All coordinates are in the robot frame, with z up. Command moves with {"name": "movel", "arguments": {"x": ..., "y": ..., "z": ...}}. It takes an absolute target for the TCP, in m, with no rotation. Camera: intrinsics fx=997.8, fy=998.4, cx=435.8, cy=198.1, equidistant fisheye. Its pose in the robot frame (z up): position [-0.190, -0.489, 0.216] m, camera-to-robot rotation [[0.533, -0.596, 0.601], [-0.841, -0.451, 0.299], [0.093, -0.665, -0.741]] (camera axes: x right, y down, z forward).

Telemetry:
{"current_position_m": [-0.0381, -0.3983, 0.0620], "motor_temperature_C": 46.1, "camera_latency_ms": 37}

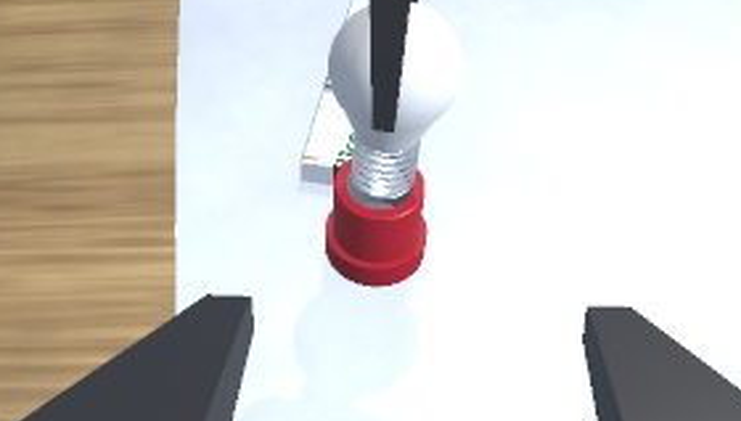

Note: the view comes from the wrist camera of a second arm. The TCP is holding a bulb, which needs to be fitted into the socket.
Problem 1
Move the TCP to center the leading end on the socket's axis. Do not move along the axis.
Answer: {"name": "movel", "arguments": {"x": -0.0390, "y": -0.3980, "z": 0.0620}}
